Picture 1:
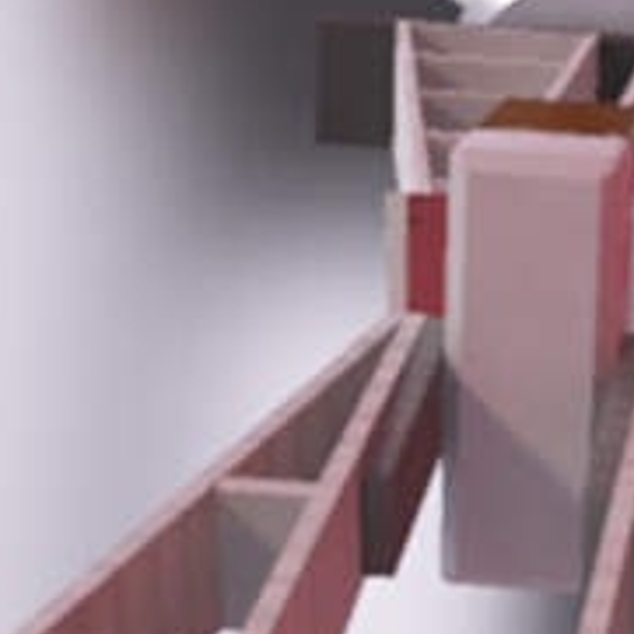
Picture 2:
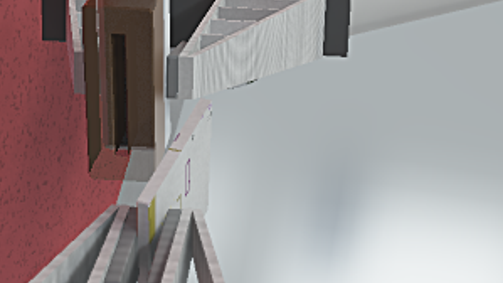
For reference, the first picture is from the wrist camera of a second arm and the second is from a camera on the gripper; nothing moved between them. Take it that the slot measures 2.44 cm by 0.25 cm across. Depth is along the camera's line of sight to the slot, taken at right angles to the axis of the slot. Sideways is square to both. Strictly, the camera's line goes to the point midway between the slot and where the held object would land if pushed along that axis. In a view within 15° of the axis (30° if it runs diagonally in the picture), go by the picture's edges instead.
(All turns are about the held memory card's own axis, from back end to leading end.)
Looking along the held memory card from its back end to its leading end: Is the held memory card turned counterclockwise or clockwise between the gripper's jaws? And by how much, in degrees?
2° clockwise
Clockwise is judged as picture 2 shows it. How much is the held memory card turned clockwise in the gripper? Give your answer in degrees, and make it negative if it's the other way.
2
